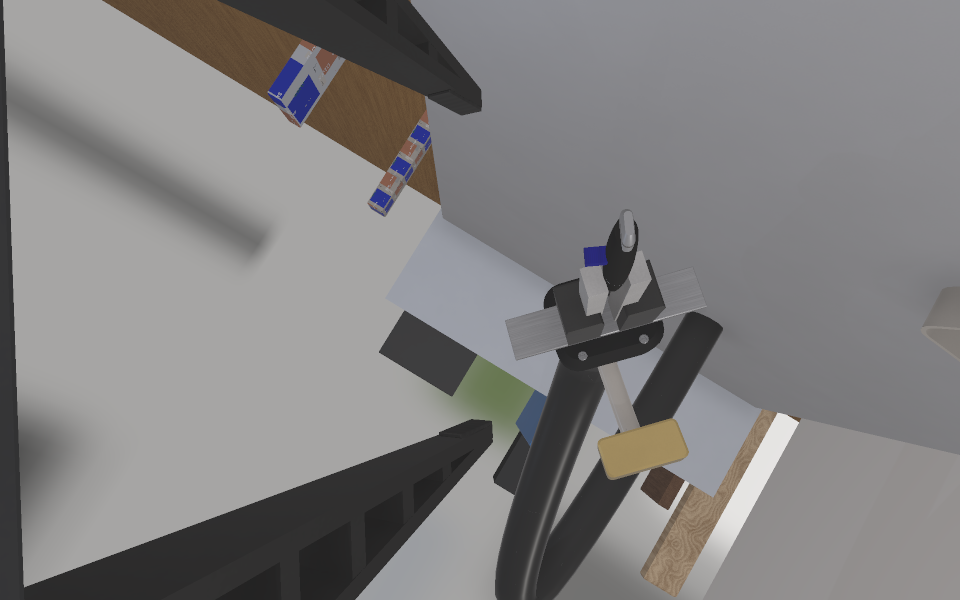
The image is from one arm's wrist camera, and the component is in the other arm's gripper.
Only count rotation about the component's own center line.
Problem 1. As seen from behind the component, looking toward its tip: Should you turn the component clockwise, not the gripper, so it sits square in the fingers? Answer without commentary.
yes
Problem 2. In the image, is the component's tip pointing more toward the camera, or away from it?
toward
